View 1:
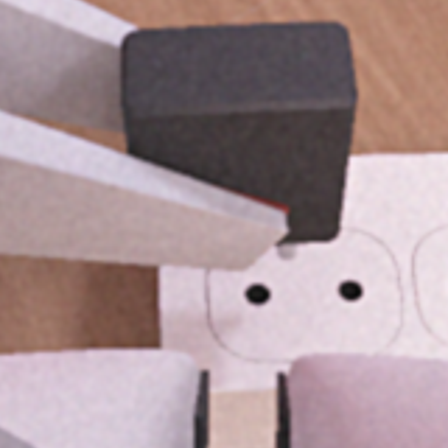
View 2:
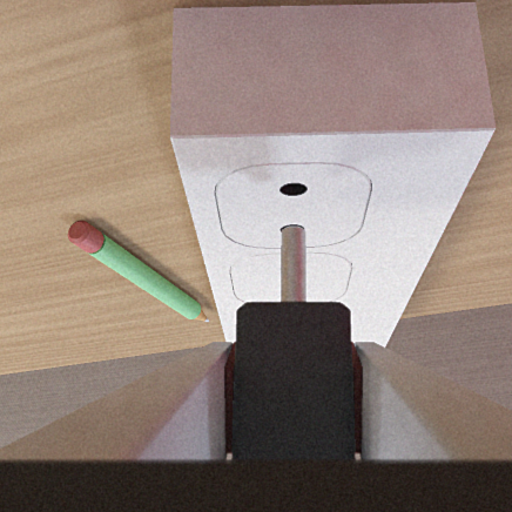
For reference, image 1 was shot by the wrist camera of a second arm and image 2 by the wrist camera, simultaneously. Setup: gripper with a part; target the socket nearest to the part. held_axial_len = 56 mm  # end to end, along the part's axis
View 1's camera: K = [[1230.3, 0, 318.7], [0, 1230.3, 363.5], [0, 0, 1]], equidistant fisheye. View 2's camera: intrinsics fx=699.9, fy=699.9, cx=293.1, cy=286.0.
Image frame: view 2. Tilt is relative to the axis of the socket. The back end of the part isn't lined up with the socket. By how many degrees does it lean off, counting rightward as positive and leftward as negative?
-2°
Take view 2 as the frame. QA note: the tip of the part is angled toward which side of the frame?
Right
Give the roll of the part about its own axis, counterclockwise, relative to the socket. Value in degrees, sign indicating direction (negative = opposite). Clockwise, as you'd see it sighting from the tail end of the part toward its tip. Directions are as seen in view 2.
1
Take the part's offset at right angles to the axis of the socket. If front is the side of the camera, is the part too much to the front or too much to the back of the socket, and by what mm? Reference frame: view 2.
Too much to the front, 13.6 mm.
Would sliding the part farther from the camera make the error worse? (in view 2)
No
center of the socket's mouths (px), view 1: (304, 292)
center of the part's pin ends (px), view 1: (237, 255)
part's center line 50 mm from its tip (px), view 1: (237, 88)
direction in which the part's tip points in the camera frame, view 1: [-0.05, 0.45, 0.89]
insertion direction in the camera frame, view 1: [-0.06, 0.49, 0.87]
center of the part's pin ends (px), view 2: (293, 251)
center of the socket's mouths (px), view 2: (292, 210)
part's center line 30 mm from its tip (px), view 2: (293, 410)
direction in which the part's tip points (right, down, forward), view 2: [0.00, -0.94, 0.35]
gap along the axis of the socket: 15.4 mm
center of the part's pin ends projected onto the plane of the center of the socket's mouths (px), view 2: (290, 179)
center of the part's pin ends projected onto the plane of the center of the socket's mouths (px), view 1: (237, 297)
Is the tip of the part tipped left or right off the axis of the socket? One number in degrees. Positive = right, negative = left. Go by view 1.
0
